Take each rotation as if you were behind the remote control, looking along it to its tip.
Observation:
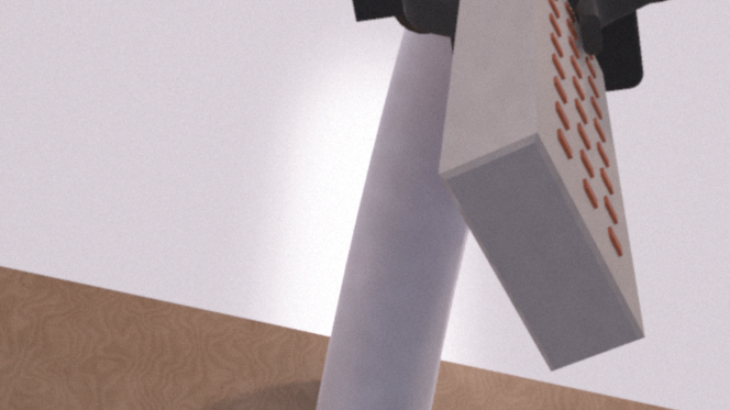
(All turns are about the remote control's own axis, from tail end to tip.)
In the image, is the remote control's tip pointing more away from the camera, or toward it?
toward
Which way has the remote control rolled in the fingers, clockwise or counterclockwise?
clockwise
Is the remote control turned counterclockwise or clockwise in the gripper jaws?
clockwise
